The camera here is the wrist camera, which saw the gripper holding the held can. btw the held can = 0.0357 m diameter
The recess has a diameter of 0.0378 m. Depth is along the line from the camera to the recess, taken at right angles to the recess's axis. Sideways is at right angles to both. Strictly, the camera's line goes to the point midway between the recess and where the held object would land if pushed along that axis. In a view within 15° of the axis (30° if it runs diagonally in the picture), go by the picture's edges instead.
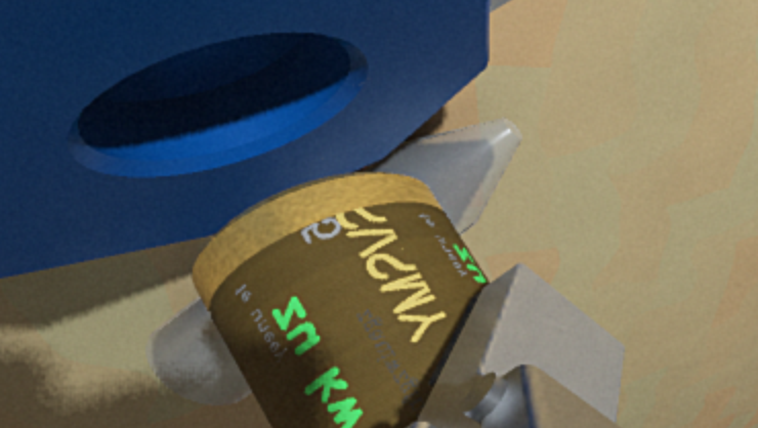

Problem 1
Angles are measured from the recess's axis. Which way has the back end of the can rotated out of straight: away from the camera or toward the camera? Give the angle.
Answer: Toward the camera, 11.8°
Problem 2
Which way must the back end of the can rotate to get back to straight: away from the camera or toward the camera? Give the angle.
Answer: Away from the camera, 11.8°
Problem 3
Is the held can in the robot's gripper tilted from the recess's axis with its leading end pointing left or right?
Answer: right
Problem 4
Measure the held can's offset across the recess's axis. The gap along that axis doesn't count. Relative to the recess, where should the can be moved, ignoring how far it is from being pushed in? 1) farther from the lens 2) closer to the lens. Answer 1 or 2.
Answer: 2
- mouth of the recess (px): [237, 108]
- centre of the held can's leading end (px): [320, 230]
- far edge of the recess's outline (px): [264, 148]
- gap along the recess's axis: 2.38 cm
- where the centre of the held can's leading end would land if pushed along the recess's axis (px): [239, 111]
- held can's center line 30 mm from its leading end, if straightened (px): [421, 378]
